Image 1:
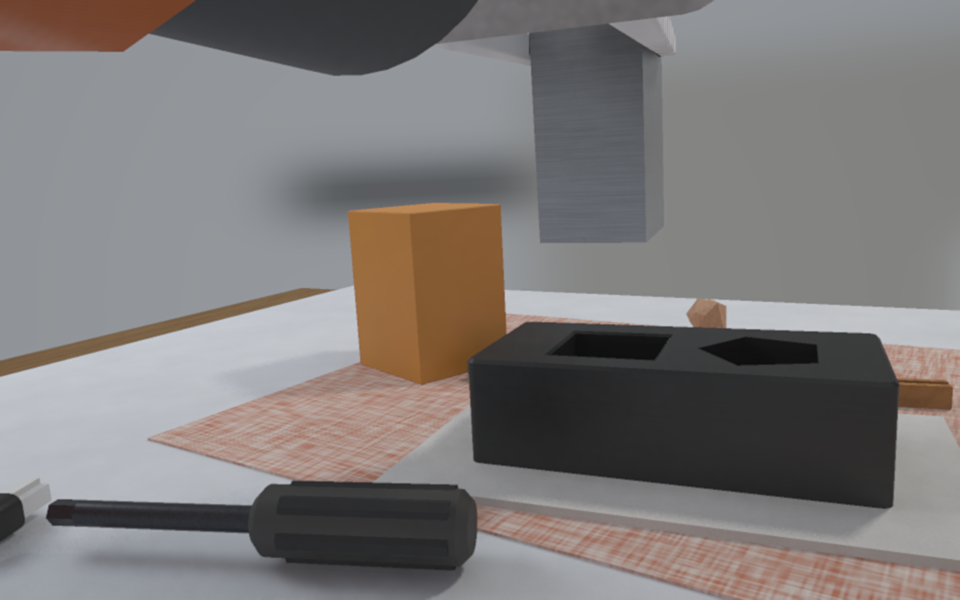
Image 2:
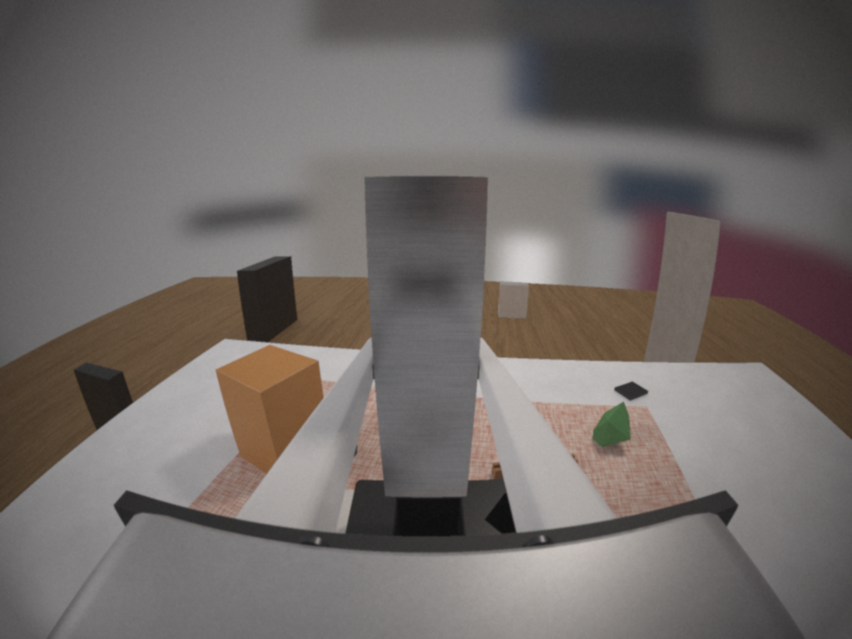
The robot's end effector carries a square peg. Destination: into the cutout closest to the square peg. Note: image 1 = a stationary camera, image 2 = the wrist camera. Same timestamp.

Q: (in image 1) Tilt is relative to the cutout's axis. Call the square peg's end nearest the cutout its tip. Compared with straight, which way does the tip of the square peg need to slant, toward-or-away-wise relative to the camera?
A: Toward the camera
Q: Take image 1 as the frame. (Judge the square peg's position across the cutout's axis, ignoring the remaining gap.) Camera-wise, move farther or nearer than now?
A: Nearer
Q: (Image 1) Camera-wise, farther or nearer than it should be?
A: Farther
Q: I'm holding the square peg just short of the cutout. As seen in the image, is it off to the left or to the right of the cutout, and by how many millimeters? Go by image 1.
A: To the left, 1.7 mm
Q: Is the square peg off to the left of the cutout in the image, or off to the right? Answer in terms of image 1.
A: It's off to the left.
